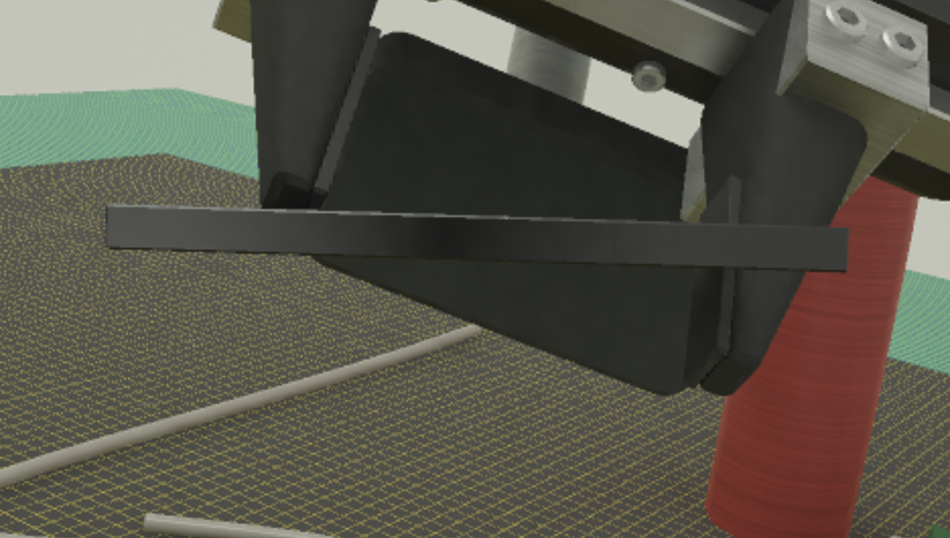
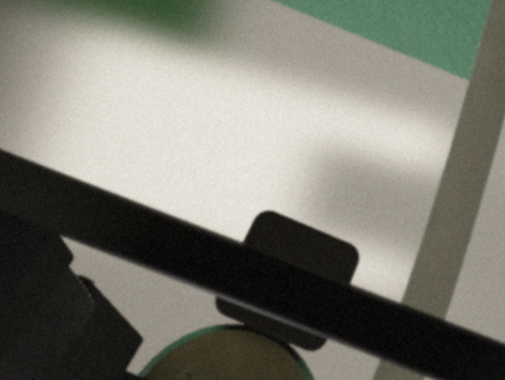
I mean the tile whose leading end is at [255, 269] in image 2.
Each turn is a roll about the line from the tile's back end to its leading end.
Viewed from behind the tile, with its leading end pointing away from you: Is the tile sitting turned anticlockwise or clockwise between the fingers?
clockwise
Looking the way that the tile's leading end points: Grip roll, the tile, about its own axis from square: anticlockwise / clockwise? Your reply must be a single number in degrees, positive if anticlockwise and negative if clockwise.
-20
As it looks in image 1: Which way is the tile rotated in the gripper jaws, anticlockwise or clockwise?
anticlockwise
